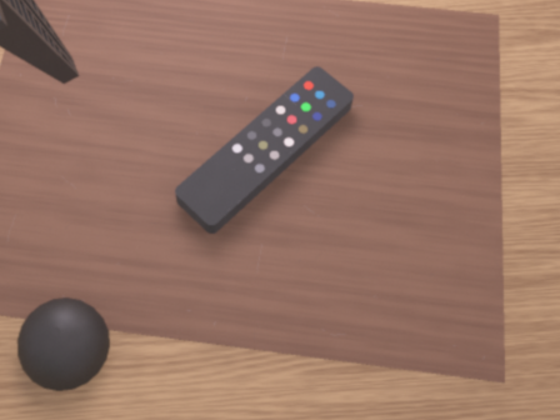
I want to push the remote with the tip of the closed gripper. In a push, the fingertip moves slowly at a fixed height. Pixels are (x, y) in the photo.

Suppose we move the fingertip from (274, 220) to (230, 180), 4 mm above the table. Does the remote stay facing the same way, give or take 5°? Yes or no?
No
